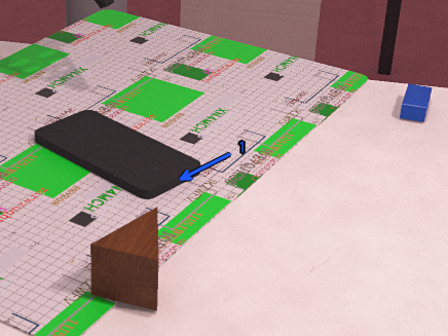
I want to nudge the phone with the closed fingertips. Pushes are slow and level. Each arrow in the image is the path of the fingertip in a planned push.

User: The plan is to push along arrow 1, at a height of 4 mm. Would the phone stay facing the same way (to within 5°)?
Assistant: No
